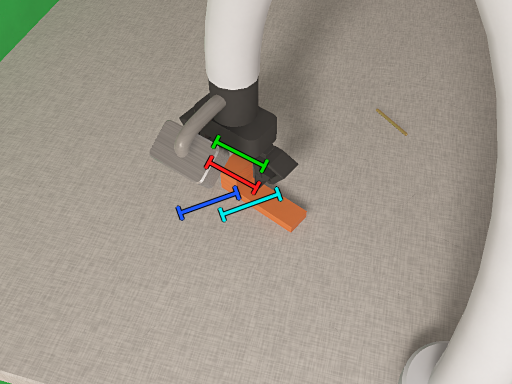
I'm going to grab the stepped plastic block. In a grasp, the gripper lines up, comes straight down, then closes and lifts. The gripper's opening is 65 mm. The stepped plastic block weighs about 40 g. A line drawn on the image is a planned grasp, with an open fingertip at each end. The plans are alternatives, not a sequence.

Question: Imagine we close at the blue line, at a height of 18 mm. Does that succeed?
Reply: No

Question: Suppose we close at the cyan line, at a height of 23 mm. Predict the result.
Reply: The fingers miss it, and close on air.

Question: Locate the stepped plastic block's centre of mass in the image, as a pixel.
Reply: (252, 188)

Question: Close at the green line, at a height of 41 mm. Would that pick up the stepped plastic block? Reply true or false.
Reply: false
